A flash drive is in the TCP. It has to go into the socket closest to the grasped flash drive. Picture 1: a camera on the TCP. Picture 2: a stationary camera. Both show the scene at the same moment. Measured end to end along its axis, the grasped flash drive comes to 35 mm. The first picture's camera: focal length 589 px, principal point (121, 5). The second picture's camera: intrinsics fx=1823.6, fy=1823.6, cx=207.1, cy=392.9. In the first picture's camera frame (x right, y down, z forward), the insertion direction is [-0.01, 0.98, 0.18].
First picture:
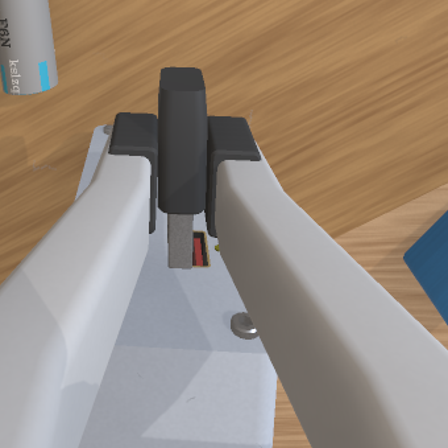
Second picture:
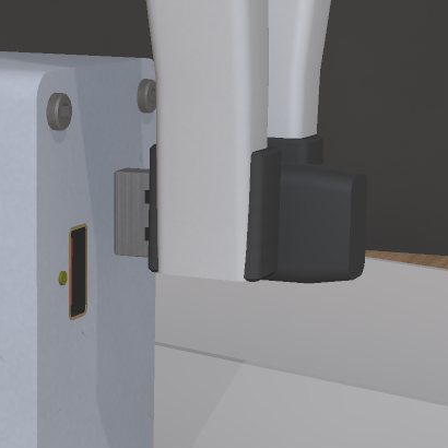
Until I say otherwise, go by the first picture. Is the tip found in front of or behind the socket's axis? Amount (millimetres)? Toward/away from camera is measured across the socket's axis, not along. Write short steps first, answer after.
The first picture: tip at (179, 250), socket at (194, 247)
The second picture: tip at (120, 211), socket at (78, 272)
Let g be the gap along the axis, d the offset away from the first picture's camera, and s the offset to the right in the first picture
s ≈ -3.0 mm
In the first picture it looks -0.7 mm out along the axis: 0.84 g + 0.54 d + 0.01 s = -0.7
In the second picture it looks -9.2 mm across the axis (down is positive): 0.99 d + 0.13 s = -9.2
Solving: g = 4.9 mm, d = -8.9 mm
Final answer: 8.9 mm in front
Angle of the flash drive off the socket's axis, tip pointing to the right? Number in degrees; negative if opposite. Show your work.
Tip at (179, 250)
30 mm back along its center line: (181, 105)
If it were straight, that would be at (184, 104)
The difference has a component of 2.5 px to the left
At about 5.36 px/mm, that's 2.5 / 5.36 = 0.5 mm
Its rear end leans asin(0.5 / 30) = 1° that way, so its tip points to the right
Final answer: 1
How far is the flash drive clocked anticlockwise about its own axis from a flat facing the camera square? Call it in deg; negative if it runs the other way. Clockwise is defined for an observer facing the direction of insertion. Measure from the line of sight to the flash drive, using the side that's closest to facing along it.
3
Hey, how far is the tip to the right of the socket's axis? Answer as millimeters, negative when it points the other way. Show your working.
Tip at (179, 250), socket at (194, 247)
Gap along the axis ≈ 4.8 mm
Pushed straight in, it lands at (178, 272)
Its miss has a component of 14.8 px to the left
Scale that way ≈ 4.91 px/mm
Offset = 14.8 / 4.91 = 3.0 mm
Final answer: -3.0
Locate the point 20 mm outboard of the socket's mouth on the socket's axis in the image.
(197, 159)
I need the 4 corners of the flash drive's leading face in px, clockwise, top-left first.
(167, 232), (189, 233), (192, 269), (168, 268)
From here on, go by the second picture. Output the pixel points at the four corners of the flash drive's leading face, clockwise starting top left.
(113, 170), (126, 167), (126, 250), (113, 255)
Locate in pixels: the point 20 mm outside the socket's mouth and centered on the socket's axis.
(208, 284)
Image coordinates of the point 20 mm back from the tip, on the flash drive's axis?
(252, 219)
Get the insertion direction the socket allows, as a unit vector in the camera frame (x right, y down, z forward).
[-0.93, -0.11, 0.36]
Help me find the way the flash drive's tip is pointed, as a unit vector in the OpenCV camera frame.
[-0.93, -0.09, 0.34]
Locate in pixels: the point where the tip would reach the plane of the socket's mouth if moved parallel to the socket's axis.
(89, 208)
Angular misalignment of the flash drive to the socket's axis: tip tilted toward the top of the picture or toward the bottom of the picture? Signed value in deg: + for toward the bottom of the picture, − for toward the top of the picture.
1
